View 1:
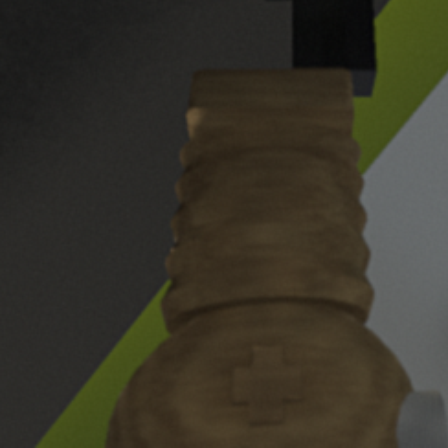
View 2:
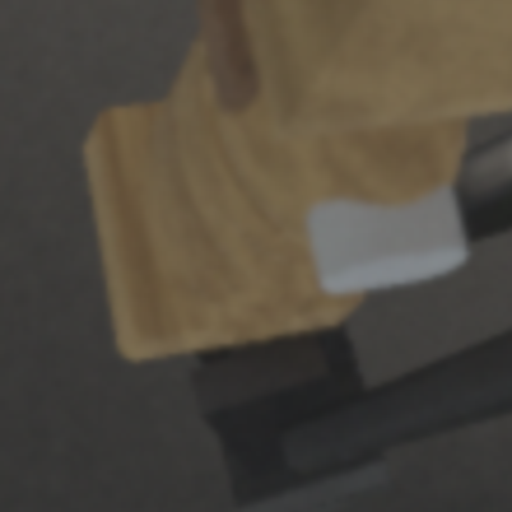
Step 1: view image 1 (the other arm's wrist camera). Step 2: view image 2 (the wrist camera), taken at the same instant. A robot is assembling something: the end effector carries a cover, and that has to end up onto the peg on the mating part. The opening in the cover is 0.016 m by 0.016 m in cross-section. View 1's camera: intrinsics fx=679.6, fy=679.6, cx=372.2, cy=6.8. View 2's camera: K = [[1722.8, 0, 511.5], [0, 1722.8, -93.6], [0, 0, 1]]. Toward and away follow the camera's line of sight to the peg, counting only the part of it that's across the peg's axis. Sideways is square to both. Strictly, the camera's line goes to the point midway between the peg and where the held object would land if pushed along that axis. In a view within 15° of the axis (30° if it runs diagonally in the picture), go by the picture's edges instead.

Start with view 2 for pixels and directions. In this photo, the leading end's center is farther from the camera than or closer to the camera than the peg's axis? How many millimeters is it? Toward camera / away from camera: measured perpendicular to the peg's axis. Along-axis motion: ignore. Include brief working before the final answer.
View 2: leading end at (215,230), peg at (247,331)
View 1: leading end at (272,116), peg at (333,85)
Let g be the gap along the axis, d the offset away from view 2's camera, and s the offset to the right in view 2
s ≈ 2.1 mm
In view 2 it looks 12.2 mm out along the axis: 0.24 g + 0.97 d - 0.02 s = 12.2
In view 1 it looks 5.3 mm out along the axis: 0.95 g + 0.06 d - 0.32 s = 5.3
Solving: g = 5.6 mm, d = 11.2 mm
Answer: 11.2 mm farther
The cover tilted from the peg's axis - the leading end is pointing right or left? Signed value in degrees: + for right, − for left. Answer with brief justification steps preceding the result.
Leading end at (215,230)
50 mm back along its center line: (331,55)
If it were straight, that would be at (142,87)
The difference has a component of 183.3 px right
At about 10.79 px/mm, that's 183.3 / 10.79 = 17.0 mm
Its rear end leans asin(17.0 / 50) = 20° that way, so its leading end points left
Answer: -20
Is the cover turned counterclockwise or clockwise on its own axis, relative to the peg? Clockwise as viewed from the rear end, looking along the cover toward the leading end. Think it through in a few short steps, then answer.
Across its leading end, its midline runs from (100,247) to (323,215)
Matched to the peg, that would run from (101,253) to (321,209)
So it's rolled about 3° clockwise
Answer: Clockwise
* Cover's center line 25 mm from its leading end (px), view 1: (270,244)
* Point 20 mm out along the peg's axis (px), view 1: (336,193)
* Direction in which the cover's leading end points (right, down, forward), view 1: [-0.09, -0.69, 0.72]
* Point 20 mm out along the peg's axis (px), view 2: (226,292)
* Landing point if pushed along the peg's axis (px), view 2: (221,243)
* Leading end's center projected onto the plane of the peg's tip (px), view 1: (273,87)
